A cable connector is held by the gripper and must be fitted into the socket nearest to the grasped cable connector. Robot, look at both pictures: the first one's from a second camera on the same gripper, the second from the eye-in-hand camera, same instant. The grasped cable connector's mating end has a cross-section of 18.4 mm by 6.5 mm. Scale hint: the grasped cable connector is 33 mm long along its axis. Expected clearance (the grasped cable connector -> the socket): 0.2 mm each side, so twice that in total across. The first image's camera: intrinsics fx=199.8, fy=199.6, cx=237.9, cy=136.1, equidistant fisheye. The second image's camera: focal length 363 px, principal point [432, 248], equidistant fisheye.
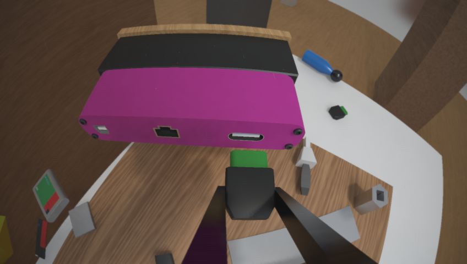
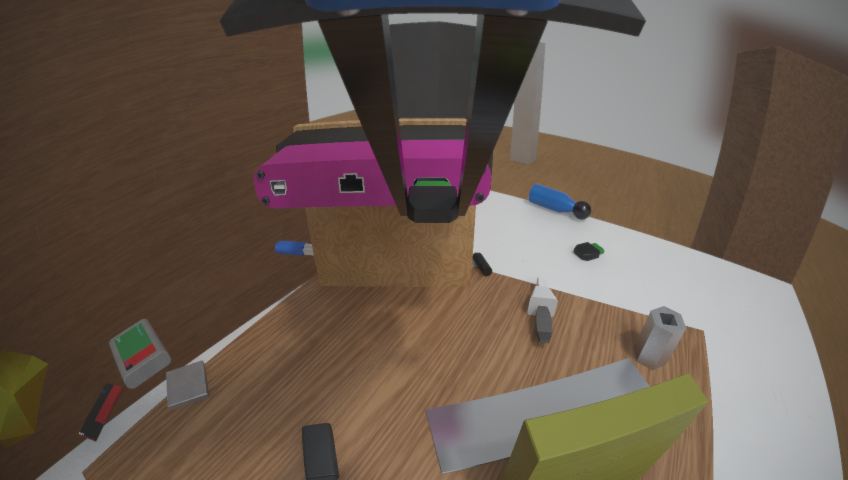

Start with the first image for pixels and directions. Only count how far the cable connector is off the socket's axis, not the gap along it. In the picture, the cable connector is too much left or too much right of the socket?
Too much right

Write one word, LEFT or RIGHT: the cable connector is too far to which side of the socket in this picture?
RIGHT

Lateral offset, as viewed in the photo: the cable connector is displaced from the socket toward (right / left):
Right

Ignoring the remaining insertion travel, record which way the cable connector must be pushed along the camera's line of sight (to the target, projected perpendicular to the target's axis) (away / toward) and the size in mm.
Away, 2 mm
